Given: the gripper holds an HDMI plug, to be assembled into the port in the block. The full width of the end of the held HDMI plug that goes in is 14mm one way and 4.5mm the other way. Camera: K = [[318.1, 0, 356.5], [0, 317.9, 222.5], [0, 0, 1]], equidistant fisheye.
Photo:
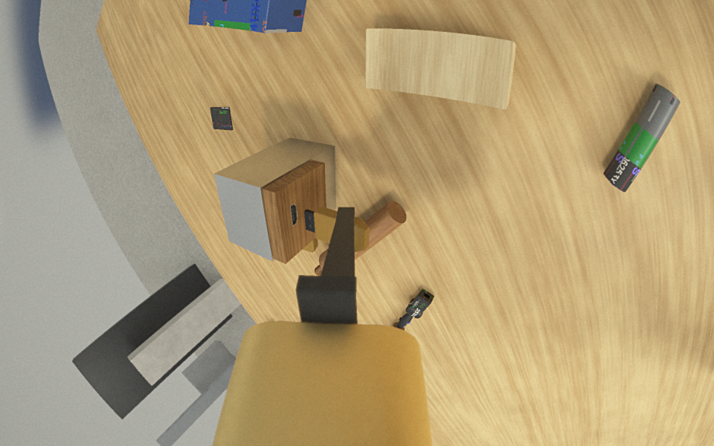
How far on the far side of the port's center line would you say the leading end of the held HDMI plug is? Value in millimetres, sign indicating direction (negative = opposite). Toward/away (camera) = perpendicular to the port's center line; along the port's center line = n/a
0.0
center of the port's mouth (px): (294, 214)
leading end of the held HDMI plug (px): (306, 218)
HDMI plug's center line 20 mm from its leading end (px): (333, 227)
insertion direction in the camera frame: [-0.87, -0.28, 0.40]
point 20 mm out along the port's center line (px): (319, 222)
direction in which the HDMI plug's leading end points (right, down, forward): [-0.87, -0.28, 0.40]
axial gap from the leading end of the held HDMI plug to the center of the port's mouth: 10.3 mm
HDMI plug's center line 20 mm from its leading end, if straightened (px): (333, 227)
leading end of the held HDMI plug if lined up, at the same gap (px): (306, 218)
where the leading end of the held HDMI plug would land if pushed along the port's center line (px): (294, 214)
